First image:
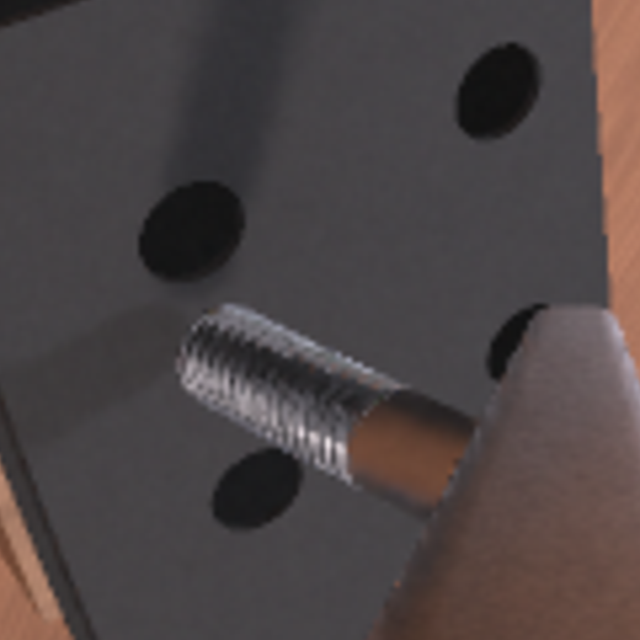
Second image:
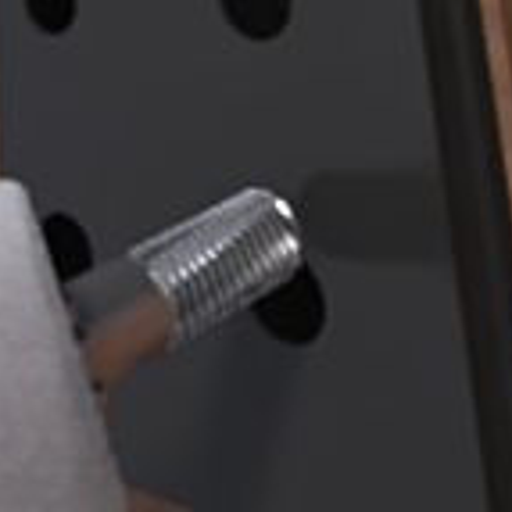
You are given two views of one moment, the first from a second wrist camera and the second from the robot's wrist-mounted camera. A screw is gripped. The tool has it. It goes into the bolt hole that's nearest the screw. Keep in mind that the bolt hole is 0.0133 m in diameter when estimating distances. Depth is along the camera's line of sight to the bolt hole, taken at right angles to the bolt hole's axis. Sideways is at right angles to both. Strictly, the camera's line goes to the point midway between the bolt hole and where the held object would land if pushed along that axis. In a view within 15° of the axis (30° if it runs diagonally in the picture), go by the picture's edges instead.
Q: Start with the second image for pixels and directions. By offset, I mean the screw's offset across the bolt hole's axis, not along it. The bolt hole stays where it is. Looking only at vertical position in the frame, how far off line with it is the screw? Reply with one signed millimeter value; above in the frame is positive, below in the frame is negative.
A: +7.8 mm
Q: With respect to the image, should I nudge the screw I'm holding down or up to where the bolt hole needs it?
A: down
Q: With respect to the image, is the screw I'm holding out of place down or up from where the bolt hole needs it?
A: up
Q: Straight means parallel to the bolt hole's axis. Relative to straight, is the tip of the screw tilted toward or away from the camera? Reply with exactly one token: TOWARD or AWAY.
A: TOWARD
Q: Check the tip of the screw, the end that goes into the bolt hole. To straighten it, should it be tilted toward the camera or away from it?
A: Away from it
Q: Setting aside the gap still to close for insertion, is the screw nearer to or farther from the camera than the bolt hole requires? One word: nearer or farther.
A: nearer
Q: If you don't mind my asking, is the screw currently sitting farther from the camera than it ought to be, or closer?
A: closer
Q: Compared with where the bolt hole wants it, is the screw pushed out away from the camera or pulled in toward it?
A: Pulled in
